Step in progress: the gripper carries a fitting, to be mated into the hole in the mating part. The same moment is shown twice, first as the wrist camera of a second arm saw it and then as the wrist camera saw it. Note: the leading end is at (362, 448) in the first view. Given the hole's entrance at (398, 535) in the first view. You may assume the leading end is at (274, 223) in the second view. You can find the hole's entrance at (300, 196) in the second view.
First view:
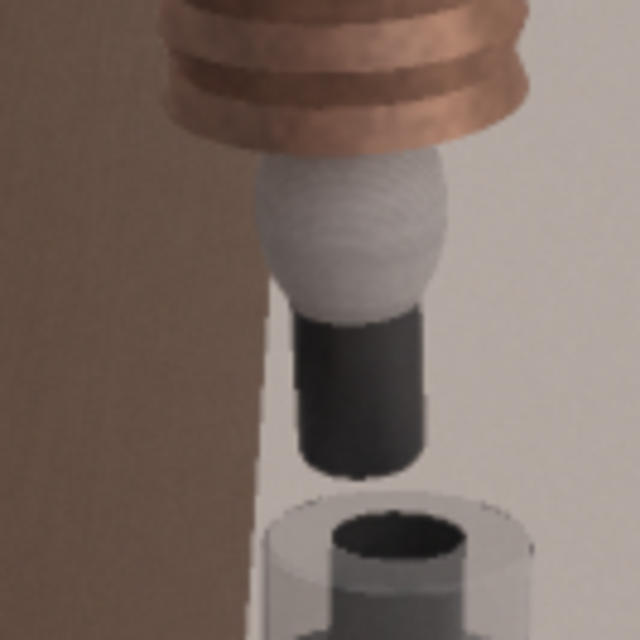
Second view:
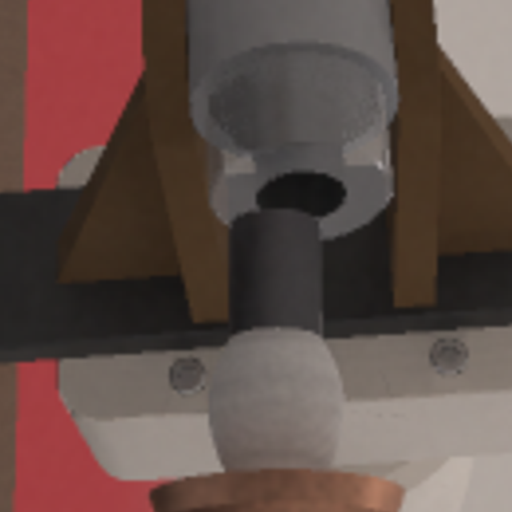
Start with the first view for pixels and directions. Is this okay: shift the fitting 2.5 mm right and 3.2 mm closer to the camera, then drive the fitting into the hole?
Not yet. Tilt the fitting's tail end 3 degrees right and 11 degrees farther from the camera, pivoting on its leading end. Then make that move, and push it straight in.
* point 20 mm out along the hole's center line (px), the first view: (405, 234)
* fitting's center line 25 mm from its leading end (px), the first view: (346, 91)
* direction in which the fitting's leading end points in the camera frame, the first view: [0.02, 0.92, 0.40]
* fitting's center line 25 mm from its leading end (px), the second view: (277, 493)
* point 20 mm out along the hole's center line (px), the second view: (313, 386)
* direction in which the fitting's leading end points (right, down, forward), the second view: [-0.02, -0.94, 0.34]
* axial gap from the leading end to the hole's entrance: 4.7 mm
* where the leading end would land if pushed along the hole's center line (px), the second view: (272, 180)
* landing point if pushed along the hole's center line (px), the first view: (361, 516)
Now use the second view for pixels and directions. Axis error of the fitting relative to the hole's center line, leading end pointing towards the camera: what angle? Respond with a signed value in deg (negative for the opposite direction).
11
